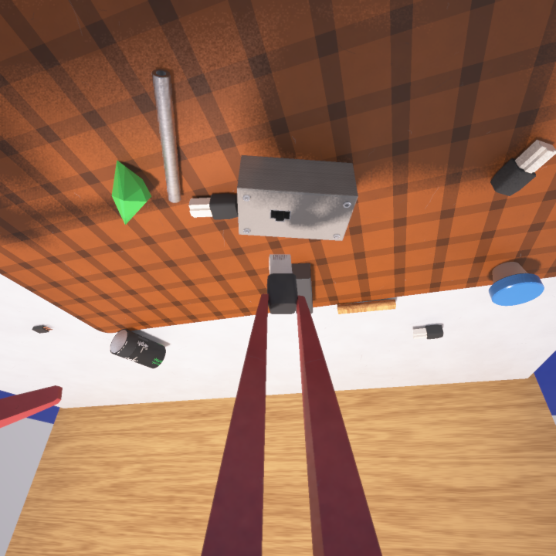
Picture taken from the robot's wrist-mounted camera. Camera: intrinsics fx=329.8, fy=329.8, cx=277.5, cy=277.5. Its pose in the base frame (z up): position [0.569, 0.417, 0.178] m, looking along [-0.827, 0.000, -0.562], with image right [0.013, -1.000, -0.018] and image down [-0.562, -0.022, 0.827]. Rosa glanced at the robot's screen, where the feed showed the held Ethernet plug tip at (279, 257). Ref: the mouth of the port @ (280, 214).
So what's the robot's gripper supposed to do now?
Swing the held Ethernet plug's tail end 4 deg left, pivoting on its tip. Then push it straight in.
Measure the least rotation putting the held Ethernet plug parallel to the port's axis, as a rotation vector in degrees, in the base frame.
[-4, 0, 0]
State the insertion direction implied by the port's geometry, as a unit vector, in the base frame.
[0.00, 0.00, -1.00]
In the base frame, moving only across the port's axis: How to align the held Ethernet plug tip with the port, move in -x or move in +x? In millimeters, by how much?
0 mm
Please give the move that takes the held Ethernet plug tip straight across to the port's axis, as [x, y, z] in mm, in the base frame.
[-0.1, 0.0, 0.0]
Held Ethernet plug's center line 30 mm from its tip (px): (282, 304)
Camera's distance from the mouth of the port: 20.7 cm
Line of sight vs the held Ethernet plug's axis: 52 deg
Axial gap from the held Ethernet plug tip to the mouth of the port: 34 mm
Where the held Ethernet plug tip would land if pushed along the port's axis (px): (280, 214)
